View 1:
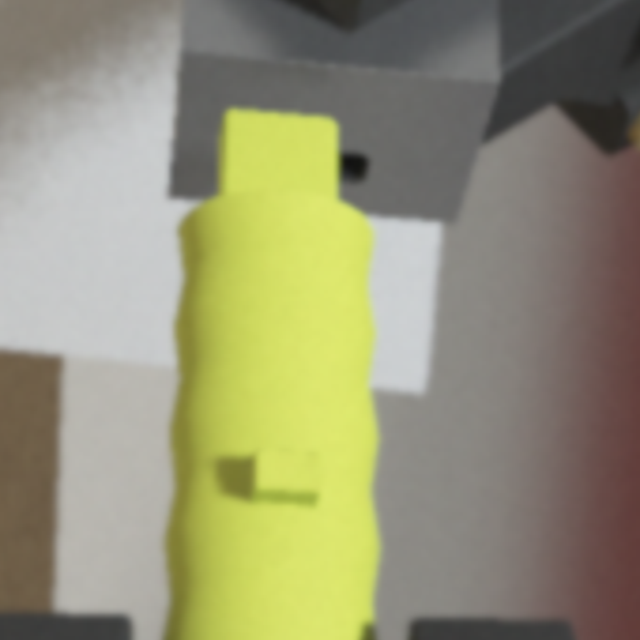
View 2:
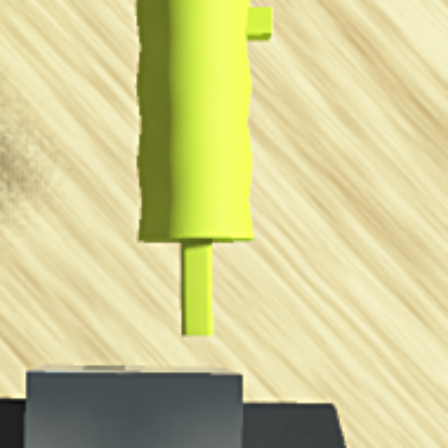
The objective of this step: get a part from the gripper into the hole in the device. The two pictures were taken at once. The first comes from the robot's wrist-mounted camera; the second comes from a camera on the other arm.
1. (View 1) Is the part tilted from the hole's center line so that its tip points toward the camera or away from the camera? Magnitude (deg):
2 degrees toward
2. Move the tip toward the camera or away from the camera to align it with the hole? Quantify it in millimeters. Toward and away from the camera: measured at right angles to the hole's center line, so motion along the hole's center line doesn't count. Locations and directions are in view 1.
9 mm away
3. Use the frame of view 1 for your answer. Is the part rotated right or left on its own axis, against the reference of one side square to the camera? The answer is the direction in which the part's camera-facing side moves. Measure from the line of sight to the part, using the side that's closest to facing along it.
Right
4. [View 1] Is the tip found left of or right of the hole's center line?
Left
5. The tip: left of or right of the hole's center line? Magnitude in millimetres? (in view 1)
2 mm left
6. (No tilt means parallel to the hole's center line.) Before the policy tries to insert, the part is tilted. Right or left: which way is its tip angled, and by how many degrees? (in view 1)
Left, 2 degrees
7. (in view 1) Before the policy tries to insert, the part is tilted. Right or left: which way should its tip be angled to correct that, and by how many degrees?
Right, 2 degrees
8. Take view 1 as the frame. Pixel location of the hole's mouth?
(308, 164)
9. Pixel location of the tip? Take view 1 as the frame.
(278, 125)
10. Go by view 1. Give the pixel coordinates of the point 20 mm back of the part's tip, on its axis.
(274, 392)
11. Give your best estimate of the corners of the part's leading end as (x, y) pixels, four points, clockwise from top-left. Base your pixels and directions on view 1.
(223, 108), (338, 118), (331, 142), (218, 132)
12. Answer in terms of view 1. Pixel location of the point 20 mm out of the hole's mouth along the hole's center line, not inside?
(298, 412)
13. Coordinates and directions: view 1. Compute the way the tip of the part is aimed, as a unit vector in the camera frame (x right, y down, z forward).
[0.01, -0.86, 0.51]
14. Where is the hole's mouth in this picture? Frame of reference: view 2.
(104, 367)
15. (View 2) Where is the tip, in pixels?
(196, 335)
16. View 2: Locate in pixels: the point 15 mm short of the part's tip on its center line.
(194, 171)
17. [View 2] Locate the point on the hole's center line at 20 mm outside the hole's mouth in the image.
(108, 145)
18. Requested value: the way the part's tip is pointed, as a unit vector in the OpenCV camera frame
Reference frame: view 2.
[0.01, 1.00, -0.09]
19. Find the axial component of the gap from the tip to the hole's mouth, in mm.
3
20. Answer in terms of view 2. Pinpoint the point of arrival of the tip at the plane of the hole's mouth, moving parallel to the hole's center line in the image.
(196, 368)
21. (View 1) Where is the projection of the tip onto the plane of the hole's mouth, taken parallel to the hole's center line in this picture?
(279, 89)
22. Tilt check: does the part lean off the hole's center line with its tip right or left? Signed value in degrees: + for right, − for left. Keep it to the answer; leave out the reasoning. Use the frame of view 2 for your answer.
1
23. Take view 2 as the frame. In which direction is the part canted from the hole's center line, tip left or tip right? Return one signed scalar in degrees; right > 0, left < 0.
1
